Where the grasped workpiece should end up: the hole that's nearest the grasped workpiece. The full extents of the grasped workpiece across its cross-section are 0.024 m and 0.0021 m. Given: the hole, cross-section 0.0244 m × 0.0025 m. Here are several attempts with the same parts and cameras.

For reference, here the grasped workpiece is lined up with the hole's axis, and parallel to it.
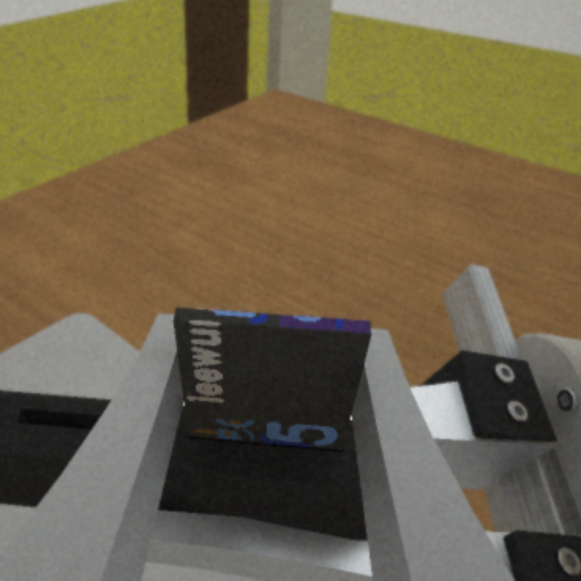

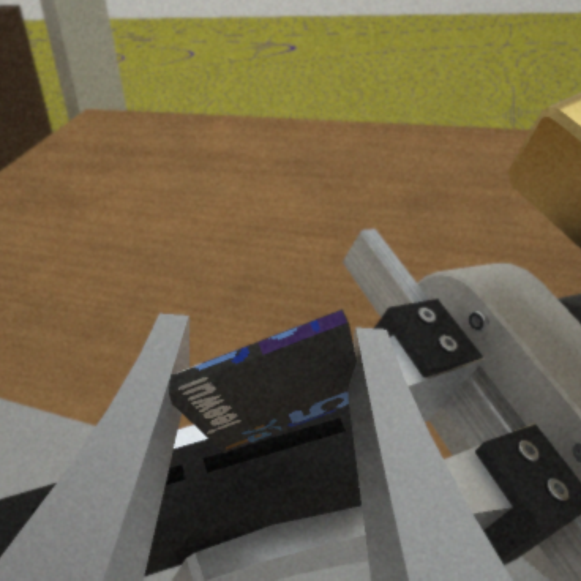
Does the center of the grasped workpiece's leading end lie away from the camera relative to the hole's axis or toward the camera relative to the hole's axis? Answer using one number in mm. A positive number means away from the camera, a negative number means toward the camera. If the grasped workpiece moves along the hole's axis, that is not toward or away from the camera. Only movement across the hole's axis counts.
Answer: 1.3
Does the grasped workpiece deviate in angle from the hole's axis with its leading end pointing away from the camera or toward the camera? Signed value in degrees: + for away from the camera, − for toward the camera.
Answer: 13
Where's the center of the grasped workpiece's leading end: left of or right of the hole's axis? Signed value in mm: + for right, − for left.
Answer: 2.2
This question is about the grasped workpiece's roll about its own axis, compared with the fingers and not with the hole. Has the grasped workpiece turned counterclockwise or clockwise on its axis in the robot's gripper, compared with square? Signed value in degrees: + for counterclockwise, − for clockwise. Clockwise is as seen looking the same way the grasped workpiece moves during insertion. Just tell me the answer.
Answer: 22
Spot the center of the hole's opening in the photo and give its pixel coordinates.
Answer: (275, 444)

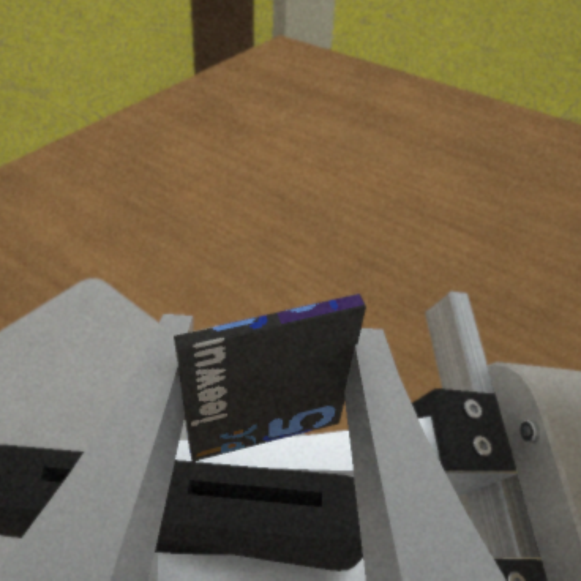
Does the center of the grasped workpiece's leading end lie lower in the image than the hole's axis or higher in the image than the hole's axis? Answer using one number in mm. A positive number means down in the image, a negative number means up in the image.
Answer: -2.6
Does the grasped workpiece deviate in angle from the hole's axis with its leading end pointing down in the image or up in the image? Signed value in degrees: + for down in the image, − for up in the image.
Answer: 7
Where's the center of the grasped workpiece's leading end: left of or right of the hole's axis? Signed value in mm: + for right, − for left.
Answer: 1.9
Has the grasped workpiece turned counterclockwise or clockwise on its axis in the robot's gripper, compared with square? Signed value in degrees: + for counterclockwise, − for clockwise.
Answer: 20
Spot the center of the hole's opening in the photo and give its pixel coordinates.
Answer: (254, 493)

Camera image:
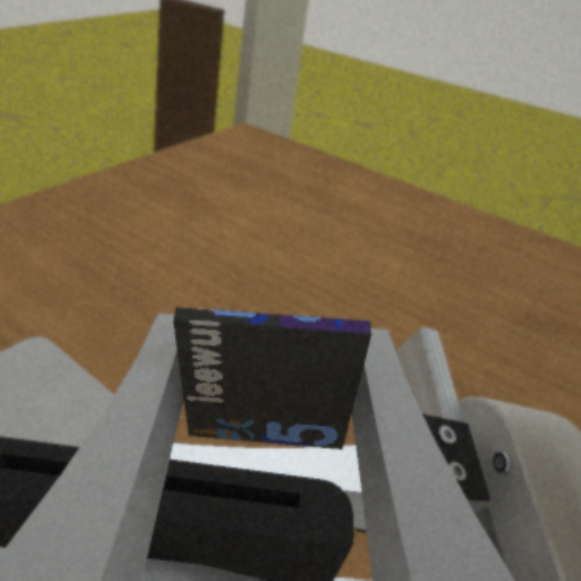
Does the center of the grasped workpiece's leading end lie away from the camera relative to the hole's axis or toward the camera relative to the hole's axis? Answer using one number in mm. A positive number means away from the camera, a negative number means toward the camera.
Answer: 3.0
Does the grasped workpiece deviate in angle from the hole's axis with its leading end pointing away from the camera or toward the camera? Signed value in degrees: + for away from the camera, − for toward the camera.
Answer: 3
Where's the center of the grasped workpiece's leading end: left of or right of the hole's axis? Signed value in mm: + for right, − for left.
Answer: 4.0
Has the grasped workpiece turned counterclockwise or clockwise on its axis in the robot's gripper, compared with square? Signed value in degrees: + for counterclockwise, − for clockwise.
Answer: 0
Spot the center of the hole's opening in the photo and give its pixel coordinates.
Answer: (229, 491)

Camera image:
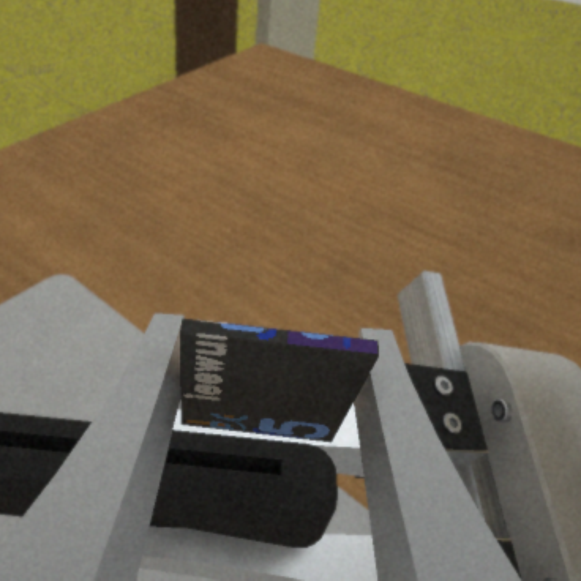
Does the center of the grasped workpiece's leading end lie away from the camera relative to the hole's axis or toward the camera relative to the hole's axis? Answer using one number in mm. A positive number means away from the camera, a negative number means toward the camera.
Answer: 2.1
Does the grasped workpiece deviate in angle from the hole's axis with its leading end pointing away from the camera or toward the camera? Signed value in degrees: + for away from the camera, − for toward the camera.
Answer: 1
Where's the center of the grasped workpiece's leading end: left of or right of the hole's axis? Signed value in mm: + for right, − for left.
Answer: 7.3
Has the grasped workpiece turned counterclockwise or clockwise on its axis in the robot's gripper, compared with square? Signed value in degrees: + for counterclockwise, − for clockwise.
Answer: 0
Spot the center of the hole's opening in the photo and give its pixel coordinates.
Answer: (210, 460)
